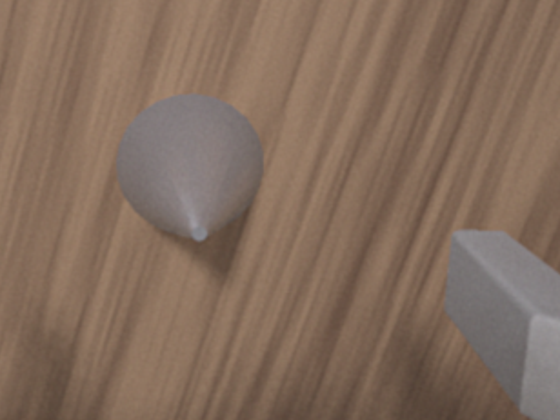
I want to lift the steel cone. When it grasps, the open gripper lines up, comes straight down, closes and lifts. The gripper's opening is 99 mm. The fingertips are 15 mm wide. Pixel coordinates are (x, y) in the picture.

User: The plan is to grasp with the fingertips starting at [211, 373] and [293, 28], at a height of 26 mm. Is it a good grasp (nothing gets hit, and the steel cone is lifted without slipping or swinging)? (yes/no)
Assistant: no
